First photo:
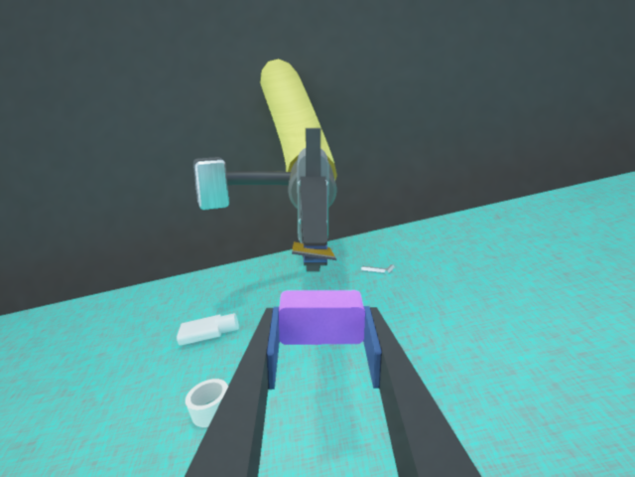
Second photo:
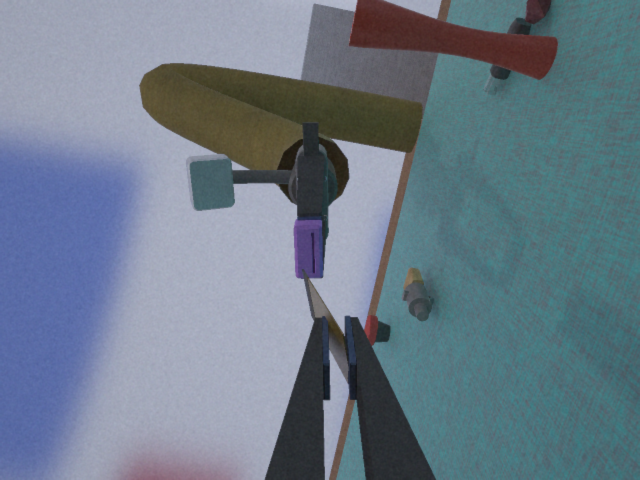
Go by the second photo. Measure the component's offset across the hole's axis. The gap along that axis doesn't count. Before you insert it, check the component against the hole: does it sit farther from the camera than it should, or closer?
Closer
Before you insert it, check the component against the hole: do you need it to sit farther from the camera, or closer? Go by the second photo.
Farther
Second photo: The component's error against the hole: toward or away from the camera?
Toward
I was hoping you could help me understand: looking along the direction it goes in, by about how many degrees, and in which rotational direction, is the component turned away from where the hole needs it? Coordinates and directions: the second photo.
9° counterclockwise
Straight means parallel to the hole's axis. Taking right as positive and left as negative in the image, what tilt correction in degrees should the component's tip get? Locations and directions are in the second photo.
15°
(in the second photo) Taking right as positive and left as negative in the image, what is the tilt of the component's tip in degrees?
-15°
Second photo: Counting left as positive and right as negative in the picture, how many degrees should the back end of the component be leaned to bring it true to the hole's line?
15°
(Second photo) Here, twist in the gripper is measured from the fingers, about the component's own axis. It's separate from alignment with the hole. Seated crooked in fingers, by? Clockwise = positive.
-9°
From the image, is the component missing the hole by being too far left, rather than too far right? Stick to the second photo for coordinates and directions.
Yes
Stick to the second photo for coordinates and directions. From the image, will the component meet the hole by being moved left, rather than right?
No
